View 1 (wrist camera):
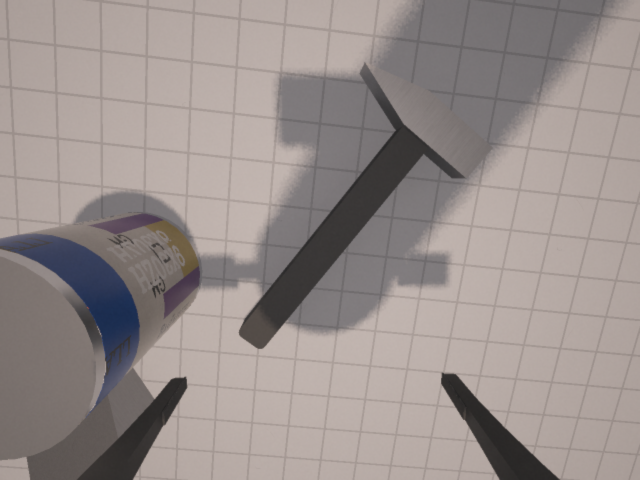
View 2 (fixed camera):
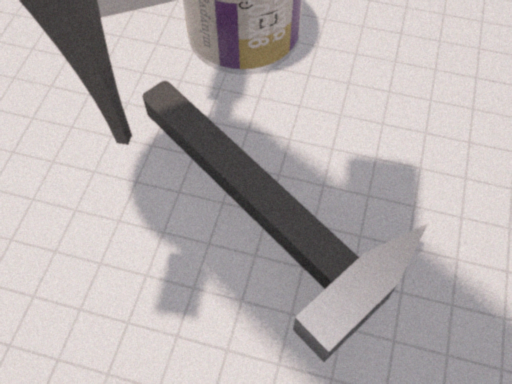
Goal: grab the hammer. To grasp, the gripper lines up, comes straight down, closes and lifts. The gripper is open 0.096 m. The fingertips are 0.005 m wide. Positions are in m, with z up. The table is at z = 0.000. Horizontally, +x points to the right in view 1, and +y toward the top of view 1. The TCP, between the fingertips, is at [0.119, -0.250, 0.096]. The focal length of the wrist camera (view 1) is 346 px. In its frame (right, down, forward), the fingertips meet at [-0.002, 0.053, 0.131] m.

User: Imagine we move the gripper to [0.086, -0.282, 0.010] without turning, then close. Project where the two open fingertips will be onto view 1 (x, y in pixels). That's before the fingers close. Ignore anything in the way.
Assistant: [186, 348] and [337, 346]

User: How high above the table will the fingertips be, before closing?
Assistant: 0.010 m

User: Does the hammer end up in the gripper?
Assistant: No.

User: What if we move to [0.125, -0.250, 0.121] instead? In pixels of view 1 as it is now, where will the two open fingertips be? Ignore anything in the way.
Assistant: [176, 430] and [488, 424]

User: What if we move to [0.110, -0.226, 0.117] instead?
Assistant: [124, 352] and [440, 347]
